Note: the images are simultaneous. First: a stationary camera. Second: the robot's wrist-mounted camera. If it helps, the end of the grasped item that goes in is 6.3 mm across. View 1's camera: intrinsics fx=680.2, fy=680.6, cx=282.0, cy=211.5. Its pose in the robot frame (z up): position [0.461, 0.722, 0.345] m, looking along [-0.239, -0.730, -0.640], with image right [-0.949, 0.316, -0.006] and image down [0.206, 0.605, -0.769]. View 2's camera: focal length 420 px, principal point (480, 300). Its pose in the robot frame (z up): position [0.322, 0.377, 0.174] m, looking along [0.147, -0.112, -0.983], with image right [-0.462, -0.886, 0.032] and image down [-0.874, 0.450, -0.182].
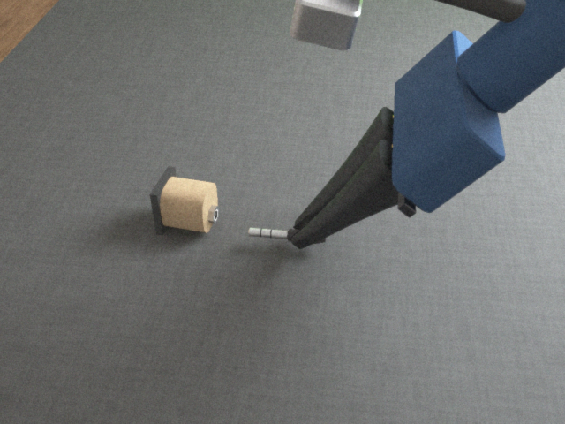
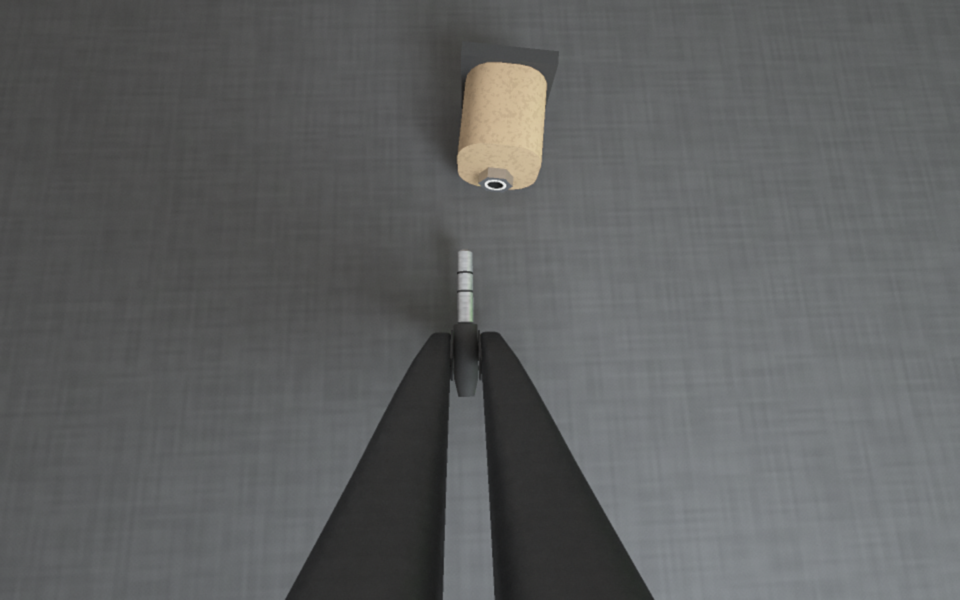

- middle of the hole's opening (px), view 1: (216, 215)
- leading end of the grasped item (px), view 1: (248, 231)
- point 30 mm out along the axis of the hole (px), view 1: (254, 221)
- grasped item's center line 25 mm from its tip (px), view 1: (282, 234)
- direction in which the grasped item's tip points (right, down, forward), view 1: [-0.99, -0.08, 0.12]
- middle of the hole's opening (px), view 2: (495, 185)
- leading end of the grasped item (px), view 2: (464, 251)
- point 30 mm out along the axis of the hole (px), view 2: (489, 255)
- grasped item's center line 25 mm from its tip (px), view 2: (465, 312)
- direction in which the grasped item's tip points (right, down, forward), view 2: [-0.02, -0.98, 0.19]
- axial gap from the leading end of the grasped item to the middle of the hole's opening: 29 mm
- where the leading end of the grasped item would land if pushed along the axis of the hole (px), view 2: (471, 185)
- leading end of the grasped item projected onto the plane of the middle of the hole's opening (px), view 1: (212, 225)

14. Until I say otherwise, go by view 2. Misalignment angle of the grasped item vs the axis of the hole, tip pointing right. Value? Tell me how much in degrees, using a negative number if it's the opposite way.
-6

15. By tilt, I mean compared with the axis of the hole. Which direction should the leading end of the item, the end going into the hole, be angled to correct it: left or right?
right

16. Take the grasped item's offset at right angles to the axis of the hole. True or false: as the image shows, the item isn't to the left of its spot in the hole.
False

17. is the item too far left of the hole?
yes

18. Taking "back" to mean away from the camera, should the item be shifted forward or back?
forward

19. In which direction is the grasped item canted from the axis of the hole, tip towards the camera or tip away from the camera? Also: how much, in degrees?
1° away

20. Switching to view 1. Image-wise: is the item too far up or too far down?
Too far down
